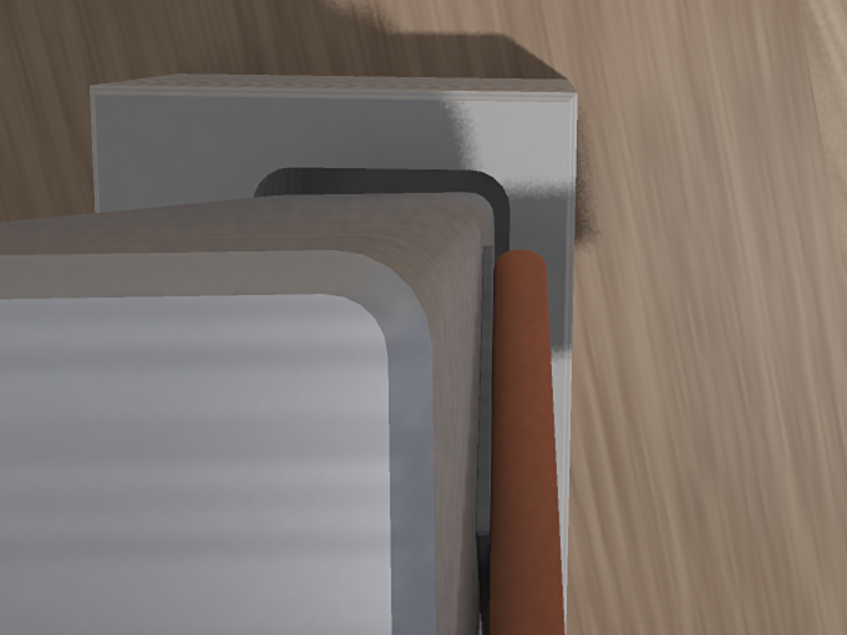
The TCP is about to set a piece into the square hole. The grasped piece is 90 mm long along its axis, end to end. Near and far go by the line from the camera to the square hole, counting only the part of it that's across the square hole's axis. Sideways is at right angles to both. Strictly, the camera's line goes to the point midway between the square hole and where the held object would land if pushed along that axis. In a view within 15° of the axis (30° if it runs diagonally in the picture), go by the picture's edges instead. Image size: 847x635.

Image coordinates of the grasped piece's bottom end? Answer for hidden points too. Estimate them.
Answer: [376, 313]
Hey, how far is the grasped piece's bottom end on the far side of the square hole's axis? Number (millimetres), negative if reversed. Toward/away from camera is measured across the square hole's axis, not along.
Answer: 0
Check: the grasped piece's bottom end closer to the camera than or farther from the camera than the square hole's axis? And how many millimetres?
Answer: 0 mm
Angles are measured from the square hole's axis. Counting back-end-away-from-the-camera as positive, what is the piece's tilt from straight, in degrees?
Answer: -8 degrees
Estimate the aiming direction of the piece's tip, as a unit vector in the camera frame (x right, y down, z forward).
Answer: [-0.01, 0.02, 1.00]
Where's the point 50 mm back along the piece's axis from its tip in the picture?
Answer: [274, 415]
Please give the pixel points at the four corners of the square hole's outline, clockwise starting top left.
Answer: [251, 166], [510, 170], [507, 418], [257, 414]
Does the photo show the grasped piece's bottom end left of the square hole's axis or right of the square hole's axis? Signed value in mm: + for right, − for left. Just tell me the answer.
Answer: +1
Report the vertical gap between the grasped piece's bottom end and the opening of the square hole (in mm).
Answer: 8 mm
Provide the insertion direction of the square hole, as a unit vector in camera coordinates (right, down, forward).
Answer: [0.01, -0.13, 0.99]
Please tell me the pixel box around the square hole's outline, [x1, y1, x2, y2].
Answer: [251, 166, 510, 418]
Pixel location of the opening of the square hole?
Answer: [381, 294]
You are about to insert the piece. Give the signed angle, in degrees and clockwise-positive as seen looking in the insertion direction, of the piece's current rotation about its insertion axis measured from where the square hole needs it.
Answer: -2°
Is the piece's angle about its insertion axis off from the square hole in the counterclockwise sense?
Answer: Yes.
